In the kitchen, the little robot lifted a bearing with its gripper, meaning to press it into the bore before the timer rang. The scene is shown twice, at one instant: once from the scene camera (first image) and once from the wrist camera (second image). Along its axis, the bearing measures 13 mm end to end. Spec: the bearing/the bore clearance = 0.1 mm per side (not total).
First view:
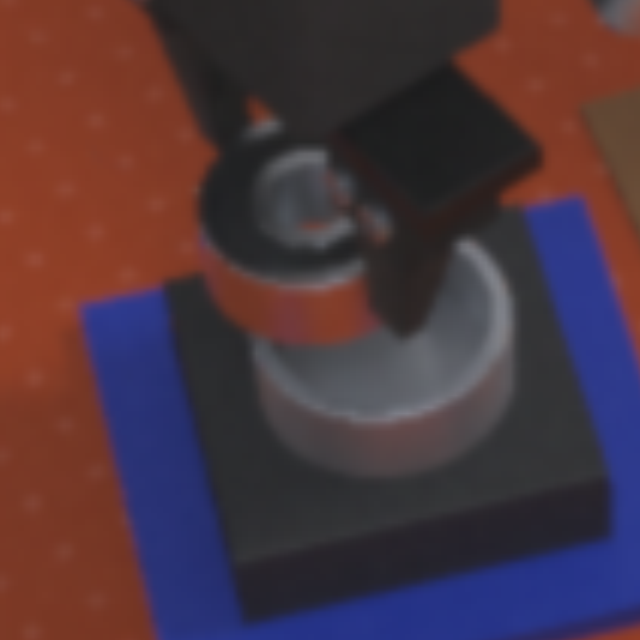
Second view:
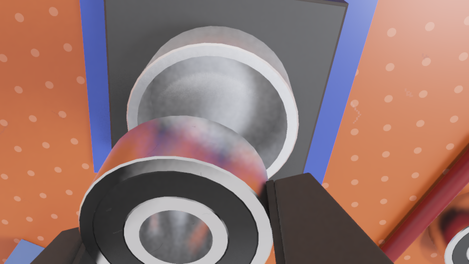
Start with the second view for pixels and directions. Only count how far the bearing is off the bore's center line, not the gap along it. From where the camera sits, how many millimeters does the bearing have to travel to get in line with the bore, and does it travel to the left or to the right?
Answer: 2.8 mm, to the right
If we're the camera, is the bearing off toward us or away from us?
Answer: away from us
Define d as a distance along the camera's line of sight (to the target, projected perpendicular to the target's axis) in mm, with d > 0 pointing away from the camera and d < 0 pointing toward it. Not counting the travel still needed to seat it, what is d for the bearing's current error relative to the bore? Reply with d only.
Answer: 7.8
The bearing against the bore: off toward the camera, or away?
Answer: away
